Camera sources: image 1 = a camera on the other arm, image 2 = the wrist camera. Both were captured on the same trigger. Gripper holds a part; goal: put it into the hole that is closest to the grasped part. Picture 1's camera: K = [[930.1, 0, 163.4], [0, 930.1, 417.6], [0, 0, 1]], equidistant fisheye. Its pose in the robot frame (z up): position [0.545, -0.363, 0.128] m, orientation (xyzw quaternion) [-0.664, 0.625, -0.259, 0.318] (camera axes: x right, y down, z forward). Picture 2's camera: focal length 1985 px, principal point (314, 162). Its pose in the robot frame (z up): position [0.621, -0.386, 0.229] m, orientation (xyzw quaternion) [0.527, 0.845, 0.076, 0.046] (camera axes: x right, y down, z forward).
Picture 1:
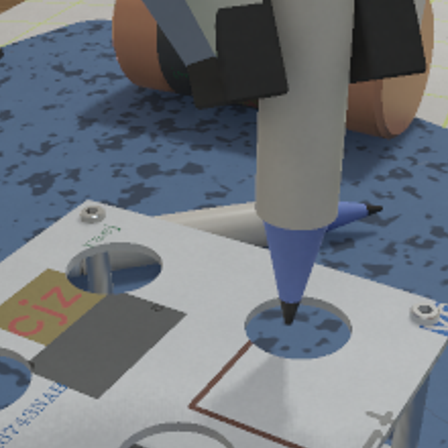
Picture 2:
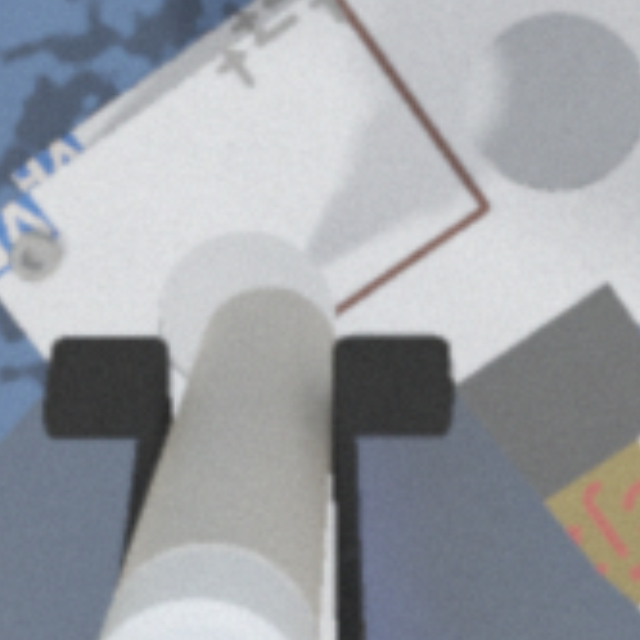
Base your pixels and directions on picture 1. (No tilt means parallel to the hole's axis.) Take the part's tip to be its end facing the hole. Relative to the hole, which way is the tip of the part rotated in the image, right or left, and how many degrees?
Left, 2 degrees
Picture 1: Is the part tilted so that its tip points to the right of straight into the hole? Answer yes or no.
no
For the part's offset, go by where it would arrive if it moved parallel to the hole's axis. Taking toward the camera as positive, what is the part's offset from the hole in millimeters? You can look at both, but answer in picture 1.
4.1 mm
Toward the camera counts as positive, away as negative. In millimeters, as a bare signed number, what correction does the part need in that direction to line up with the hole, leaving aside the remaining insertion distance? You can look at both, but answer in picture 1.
-4.1
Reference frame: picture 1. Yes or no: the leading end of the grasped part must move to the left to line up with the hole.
no
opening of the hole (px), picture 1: (298, 326)
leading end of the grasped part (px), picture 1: (288, 323)
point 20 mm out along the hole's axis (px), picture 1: (302, 219)
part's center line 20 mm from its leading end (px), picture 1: (296, 211)
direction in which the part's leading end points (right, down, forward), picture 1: [0.02, 0.75, 0.66]
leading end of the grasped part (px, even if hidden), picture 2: (280, 298)
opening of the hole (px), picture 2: (246, 317)
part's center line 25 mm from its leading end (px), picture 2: (266, 368)
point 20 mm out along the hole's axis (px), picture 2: (239, 374)
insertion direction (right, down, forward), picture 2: [0.00, -0.18, 0.98]
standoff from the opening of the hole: 3.5 mm
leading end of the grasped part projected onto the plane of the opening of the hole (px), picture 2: (280, 290)
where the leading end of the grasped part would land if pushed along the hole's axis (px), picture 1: (287, 340)
